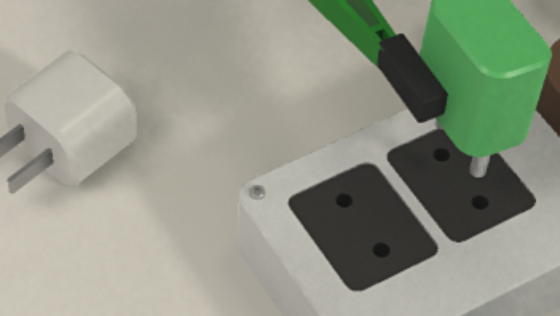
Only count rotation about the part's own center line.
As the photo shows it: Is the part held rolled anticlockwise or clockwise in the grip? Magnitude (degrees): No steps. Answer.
0°
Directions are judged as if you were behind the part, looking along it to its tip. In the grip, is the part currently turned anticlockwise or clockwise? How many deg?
0°
